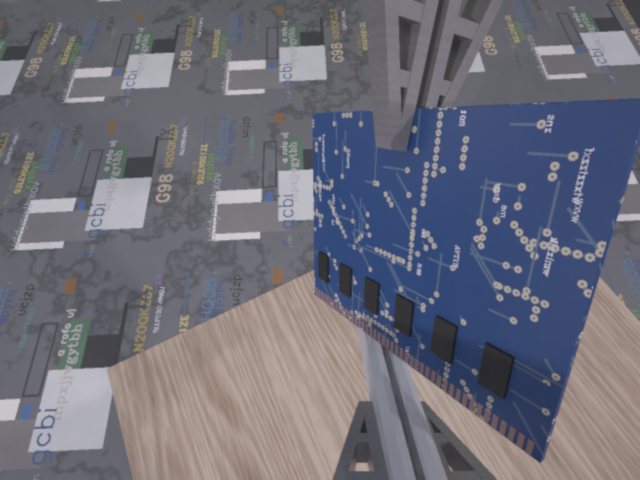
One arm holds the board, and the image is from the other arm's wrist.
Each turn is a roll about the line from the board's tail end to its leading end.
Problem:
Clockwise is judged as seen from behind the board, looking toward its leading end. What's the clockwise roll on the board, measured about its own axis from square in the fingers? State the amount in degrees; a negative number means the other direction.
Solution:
-6.9
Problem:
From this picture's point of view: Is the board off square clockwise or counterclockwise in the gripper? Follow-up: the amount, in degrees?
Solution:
6.9° counterclockwise
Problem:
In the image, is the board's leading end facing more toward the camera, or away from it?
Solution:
Away
